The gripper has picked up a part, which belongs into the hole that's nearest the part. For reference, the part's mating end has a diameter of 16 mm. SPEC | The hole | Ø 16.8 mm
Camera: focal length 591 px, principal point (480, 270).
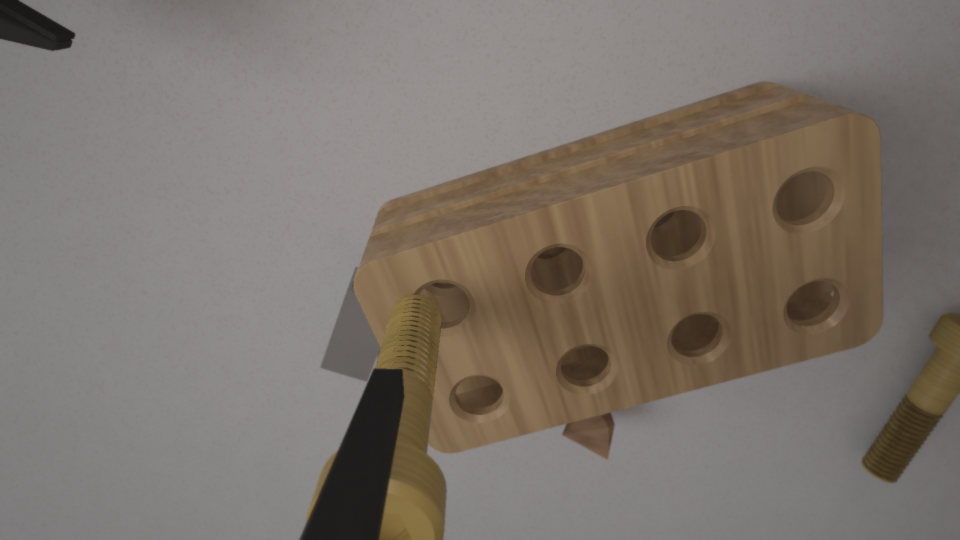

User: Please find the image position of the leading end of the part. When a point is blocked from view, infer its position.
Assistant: (416, 316)

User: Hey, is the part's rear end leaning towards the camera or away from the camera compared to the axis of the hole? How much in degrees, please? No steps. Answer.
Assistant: 2° towards

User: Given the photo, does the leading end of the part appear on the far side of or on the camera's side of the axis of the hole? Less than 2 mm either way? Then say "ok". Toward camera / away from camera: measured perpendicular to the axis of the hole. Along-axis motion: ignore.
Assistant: ok

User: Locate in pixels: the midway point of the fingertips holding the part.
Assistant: (395, 438)

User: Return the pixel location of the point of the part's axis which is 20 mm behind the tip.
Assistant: (409, 351)

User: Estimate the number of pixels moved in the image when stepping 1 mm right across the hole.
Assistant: 3.2

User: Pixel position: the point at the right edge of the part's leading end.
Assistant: (440, 318)

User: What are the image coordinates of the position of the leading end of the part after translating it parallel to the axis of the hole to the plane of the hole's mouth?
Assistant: (417, 306)

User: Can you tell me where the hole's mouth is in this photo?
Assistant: (442, 308)

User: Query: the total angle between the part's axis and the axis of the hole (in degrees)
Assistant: 3

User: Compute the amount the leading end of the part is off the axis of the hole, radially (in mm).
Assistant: 7.8
